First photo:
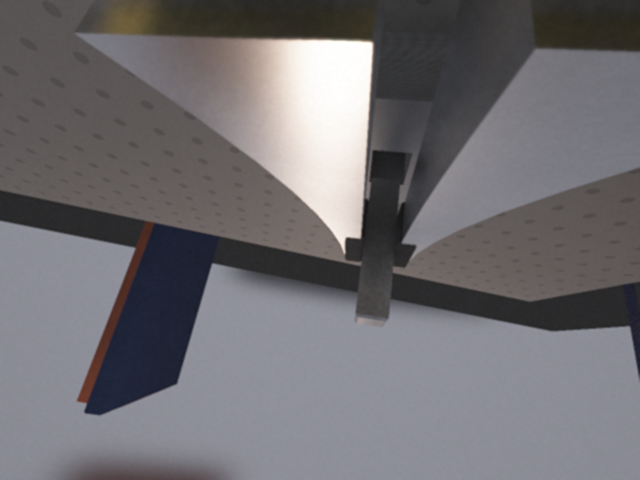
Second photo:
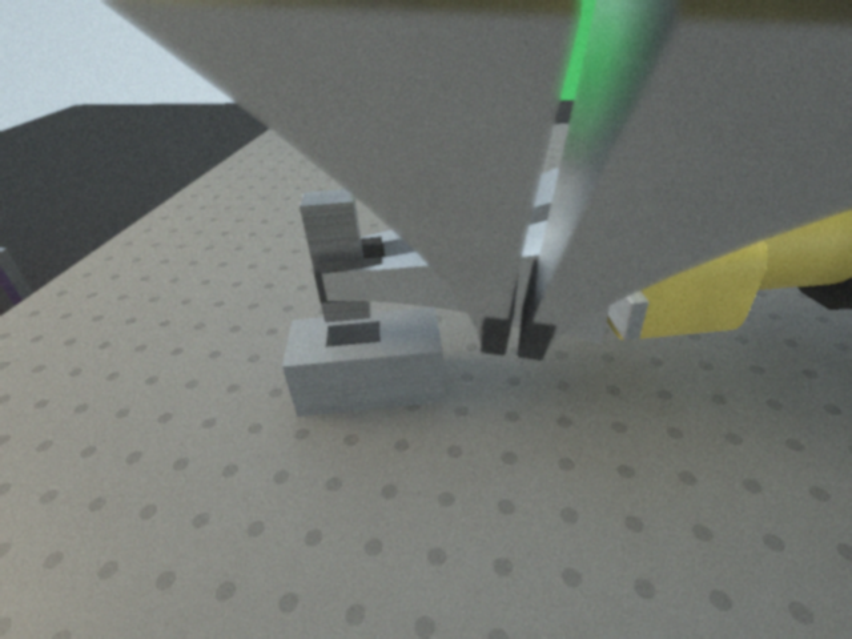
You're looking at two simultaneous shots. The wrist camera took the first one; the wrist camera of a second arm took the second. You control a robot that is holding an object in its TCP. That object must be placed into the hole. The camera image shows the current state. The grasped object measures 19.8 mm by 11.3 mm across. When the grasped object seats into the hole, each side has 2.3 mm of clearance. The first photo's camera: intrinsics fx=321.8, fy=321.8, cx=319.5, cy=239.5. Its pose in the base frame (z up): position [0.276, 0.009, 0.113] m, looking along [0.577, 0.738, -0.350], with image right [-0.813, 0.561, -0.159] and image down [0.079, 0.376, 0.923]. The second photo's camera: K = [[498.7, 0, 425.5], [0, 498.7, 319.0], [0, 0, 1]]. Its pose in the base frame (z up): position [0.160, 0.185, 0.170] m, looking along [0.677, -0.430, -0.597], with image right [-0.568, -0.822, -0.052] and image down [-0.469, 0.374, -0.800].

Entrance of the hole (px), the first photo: (389, 168)
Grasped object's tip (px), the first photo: (383, 189)
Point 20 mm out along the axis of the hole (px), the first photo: (384, 210)
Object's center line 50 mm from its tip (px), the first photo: (371, 306)
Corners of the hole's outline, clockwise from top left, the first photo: (372, 149), (412, 153), (403, 185), (369, 182)
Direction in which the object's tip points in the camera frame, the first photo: [0.16, -0.92, 0.35]
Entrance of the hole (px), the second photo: (353, 333)
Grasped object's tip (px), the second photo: (348, 314)
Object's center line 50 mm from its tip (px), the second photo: (329, 209)
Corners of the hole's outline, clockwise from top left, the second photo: (327, 325), (380, 320), (380, 342), (325, 347)
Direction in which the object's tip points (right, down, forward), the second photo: [0.05, 0.80, 0.60]
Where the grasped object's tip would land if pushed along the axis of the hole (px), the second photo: (351, 332)
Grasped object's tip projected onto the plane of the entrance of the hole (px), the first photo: (385, 169)
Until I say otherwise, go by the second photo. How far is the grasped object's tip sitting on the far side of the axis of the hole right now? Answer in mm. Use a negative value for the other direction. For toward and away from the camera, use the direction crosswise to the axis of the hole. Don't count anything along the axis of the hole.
+1
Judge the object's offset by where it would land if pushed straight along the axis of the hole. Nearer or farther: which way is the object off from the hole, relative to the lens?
Farther
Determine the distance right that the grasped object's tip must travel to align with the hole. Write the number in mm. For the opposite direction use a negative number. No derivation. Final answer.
+1
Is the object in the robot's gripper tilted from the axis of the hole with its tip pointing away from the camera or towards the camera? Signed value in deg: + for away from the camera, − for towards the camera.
0
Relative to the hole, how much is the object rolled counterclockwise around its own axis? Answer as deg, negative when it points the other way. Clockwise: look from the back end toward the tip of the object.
0
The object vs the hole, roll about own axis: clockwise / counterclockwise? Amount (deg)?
0 deg
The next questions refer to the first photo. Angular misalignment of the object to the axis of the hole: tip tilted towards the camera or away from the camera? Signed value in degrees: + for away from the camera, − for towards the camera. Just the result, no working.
0
